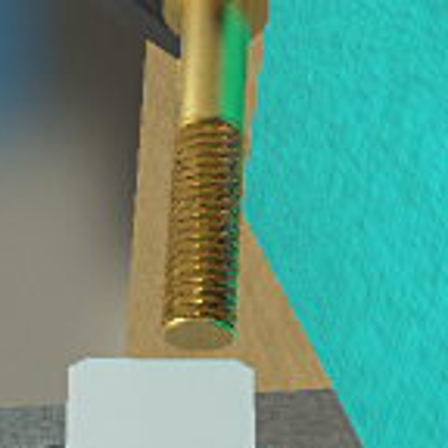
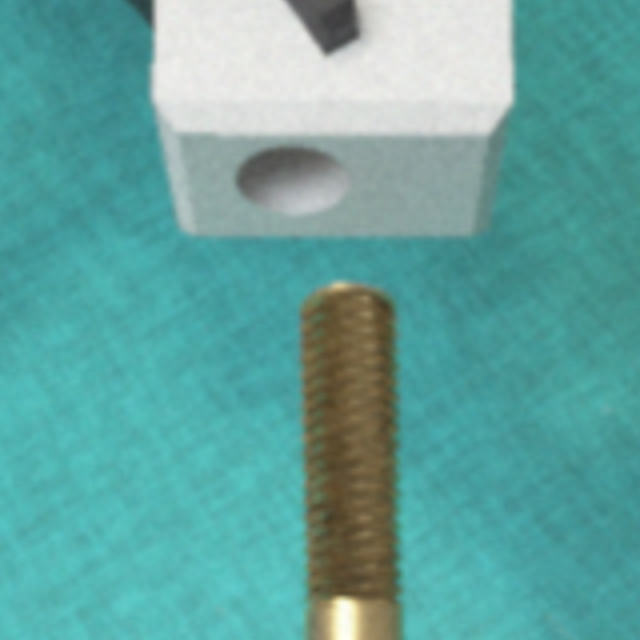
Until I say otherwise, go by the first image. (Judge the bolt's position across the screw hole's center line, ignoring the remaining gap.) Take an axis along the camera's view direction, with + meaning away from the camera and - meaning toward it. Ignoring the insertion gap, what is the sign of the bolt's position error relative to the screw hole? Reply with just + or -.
+
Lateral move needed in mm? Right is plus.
-7 mm
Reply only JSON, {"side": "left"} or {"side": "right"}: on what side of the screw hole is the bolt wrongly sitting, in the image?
{"side": "right"}
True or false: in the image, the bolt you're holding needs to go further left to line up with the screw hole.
True
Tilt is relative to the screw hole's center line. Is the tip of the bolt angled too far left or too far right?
Too far left
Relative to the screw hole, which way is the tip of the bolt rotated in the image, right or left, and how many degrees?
Left, 3 degrees
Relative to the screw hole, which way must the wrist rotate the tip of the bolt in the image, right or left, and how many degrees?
Right, 3 degrees
